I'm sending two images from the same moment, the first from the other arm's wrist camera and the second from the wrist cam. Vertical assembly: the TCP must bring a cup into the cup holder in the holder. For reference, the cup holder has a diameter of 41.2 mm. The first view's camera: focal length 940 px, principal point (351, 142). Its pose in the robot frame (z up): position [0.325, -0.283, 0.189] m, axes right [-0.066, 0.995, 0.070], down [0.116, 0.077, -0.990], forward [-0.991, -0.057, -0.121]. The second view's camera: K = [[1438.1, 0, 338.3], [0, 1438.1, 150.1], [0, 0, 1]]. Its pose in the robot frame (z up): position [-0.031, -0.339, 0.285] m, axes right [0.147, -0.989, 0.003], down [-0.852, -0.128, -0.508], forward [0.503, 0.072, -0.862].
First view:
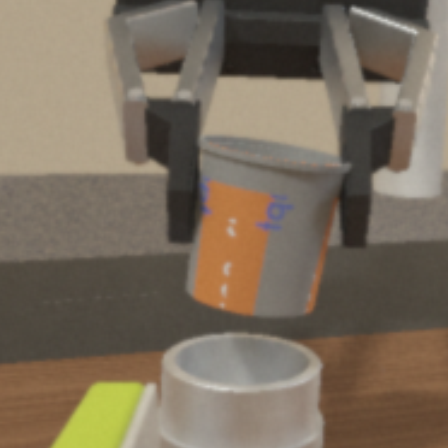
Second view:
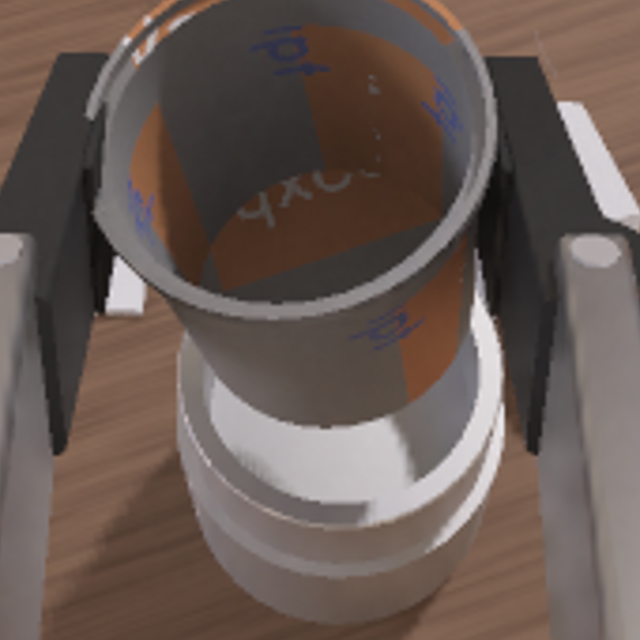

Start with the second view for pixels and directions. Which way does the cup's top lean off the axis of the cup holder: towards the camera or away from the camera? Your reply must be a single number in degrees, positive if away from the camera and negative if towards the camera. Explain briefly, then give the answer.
Leading end at (332, 291)
30 mm back along its center line: (303, 189)
If it were straight, that would be at (332, 183)
The difference has a component of 4.6 px towards the camera
At about 7.4 px/mm, that's 4.6 / 7.4 = 0.6 mm
Its top leans asin(0.6 / 30) = 1° that way, so its leading end points away from the camera
Final answer: -1
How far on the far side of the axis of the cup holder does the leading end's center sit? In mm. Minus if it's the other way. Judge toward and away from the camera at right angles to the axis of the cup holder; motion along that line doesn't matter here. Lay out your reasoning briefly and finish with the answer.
The second view: leading end at (332, 291), cup holder at (340, 366)
The first view: leading end at (250, 296), cup holder at (242, 359)
Let g be the gap along the axis, d the offset away from the second view's camera, and s the offset to the right in the second view
s ≈ -1.2 mm
In the second view it looks 10.0 mm out along the axis: 0.37 g + 0.93 d + 0.01 s = 10.0
In the first view it looks 18.6 mm out along the axis: 0.94 g - 0.35 d + 0.01 s = 18.6
Solving: g = 20.7 mm, d = 2.5 mm
Final answer: 2.5
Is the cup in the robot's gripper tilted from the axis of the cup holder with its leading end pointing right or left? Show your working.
Leading end at (332, 291)
30 mm back along its center line: (303, 189)
If it were straight, that would be at (332, 183)
The difference has a component of 28.1 px left
At about 8.46 px/mm, that's 28.1 / 8.46 = 3.3 mm
Its top leans asin(3.3 / 30) = 6° that way, so its leading end points right
Final answer: right
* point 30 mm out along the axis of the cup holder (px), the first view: (248, 264)
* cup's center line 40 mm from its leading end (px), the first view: (272, 166)
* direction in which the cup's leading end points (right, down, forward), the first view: [-0.18, 0.98, 0.09]
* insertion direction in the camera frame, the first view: [-0.07, 0.99, 0.12]
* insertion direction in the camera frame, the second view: [0.00, 0.51, 0.86]
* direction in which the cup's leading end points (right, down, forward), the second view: [0.11, 0.49, 0.87]
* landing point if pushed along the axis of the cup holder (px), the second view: (332, 350)
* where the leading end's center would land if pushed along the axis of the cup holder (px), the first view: (246, 362)
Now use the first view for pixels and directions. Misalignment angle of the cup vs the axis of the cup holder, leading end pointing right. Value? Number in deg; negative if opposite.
-6
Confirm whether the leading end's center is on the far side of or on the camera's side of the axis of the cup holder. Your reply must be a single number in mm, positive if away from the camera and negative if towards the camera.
-2.5
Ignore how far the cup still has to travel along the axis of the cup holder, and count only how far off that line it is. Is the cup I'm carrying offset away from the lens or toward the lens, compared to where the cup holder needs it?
It's offset toward the lens.
